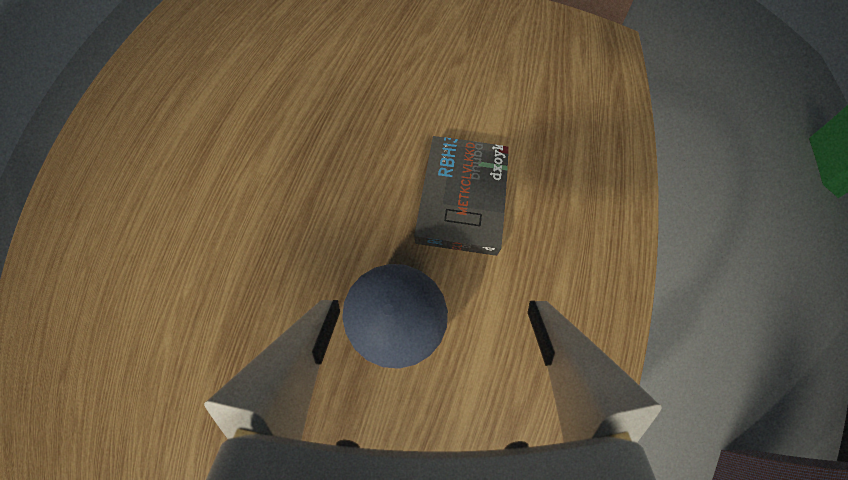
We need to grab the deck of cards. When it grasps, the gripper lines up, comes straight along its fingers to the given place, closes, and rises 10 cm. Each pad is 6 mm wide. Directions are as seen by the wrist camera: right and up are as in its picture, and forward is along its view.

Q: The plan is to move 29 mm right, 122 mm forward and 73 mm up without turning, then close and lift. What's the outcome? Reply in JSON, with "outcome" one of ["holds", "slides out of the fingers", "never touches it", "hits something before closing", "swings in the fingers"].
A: {"outcome": "holds"}

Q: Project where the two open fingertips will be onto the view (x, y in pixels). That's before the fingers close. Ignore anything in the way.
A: (419, 176) and (515, 177)

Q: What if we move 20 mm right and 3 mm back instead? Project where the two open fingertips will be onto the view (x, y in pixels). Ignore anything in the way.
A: (388, 308) and (577, 305)

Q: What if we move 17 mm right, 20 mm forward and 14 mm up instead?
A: (387, 266) and (550, 266)

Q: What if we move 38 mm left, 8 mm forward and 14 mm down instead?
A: (263, 329) and (429, 338)
